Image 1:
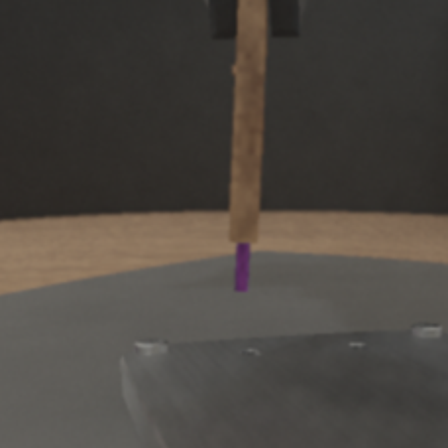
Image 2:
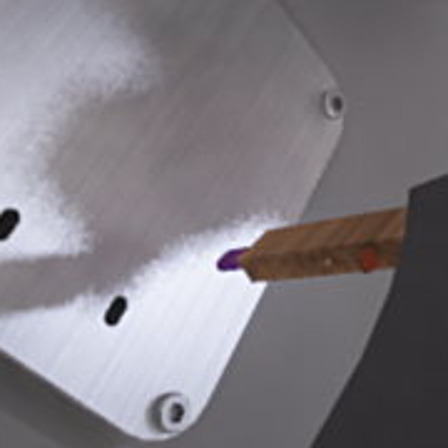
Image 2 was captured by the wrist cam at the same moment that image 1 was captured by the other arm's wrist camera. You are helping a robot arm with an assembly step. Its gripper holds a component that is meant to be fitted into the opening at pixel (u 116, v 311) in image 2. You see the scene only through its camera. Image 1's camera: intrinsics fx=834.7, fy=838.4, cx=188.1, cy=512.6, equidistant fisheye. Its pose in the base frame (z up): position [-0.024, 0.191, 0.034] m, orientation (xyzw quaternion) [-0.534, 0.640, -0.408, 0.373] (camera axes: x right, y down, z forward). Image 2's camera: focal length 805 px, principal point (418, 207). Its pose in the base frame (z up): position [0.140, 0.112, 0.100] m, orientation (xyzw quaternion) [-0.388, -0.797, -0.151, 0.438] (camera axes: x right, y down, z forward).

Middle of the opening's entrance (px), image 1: (250, 352)
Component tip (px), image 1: (241, 290)
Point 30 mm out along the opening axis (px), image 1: (245, 159)
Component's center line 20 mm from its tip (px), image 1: (247, 150)
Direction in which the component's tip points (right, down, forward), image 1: [-0.04, 0.94, 0.34]
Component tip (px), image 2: (226, 260)
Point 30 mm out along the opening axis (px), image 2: (281, 304)
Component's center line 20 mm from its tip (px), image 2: (330, 246)
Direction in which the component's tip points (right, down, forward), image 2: [-0.76, 0.12, 0.64]
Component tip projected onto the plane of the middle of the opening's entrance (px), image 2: (171, 265)
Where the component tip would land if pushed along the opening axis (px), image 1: (243, 367)
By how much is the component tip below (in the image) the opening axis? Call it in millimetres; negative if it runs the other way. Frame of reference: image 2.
-5.6
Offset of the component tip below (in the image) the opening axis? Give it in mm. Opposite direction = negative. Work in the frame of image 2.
-5.6
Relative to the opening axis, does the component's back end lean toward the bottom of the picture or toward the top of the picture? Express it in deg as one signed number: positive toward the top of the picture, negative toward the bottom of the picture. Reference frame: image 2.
1
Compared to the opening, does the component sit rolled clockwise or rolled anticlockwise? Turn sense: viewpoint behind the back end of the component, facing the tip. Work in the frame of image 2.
Clockwise
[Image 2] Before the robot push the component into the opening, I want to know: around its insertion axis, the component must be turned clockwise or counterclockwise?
Counterclockwise
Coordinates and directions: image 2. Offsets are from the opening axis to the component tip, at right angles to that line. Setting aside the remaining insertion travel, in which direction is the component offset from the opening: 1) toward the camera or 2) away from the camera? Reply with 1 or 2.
2
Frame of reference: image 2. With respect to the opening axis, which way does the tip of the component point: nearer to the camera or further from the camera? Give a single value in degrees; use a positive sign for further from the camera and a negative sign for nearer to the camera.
5
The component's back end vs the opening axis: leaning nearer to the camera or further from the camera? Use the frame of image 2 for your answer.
Nearer
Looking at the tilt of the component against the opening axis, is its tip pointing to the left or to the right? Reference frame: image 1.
Left
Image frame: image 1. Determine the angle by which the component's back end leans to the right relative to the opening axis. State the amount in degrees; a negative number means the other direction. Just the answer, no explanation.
4
